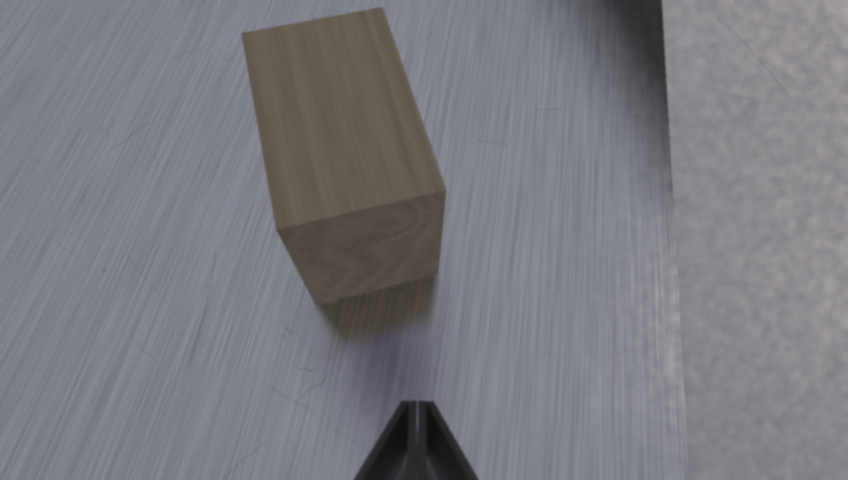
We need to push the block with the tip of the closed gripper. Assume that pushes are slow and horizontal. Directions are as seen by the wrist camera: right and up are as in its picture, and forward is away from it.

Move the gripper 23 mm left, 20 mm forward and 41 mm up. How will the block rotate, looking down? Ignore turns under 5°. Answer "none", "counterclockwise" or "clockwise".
clockwise

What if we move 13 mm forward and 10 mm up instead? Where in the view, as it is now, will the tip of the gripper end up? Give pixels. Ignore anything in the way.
(417, 360)

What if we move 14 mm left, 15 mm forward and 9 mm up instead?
(355, 363)

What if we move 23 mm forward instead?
(418, 392)

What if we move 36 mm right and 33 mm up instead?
(599, 261)

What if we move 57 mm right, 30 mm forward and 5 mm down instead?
(641, 405)
